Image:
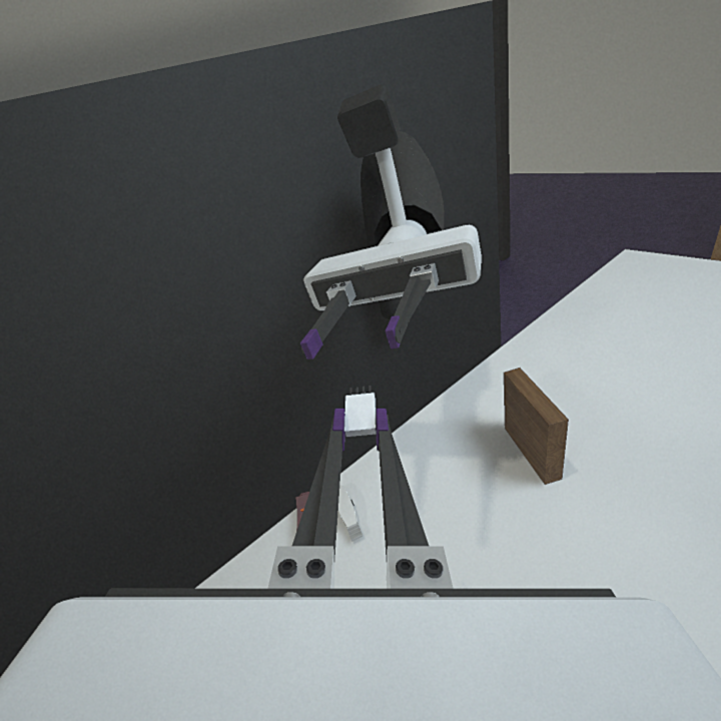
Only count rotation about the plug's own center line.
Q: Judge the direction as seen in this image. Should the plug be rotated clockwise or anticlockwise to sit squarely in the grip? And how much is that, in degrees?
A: 7.8° clockwise
